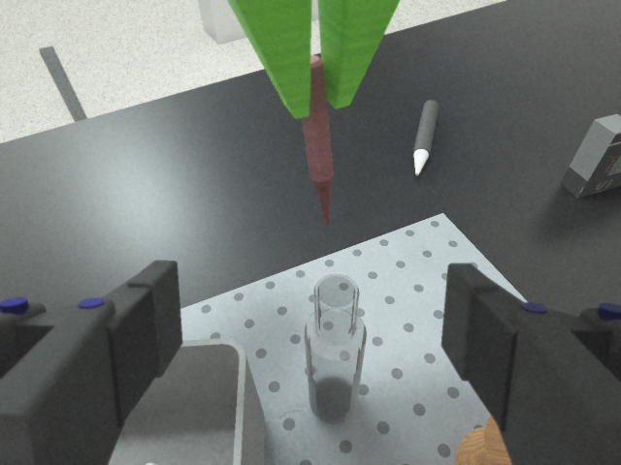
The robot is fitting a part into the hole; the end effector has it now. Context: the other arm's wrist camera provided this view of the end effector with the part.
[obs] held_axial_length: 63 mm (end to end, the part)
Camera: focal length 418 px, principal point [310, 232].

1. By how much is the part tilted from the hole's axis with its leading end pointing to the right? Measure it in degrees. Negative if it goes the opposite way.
5
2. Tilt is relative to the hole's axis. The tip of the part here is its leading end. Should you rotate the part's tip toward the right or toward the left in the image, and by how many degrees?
Toward the left, 5°
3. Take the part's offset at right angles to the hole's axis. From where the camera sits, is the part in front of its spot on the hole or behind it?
behind
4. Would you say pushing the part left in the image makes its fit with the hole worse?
Yes
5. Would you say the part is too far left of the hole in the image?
Yes
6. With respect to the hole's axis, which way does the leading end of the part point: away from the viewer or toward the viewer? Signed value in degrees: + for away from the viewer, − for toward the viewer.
-4
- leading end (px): [327, 224]
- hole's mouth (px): [336, 291]
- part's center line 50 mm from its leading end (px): [313, 101]
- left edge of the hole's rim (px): [317, 291]
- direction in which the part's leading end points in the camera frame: [0.11, 0.73, 0.67]
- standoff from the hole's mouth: 3.6 mm
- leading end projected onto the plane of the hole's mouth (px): [327, 230]
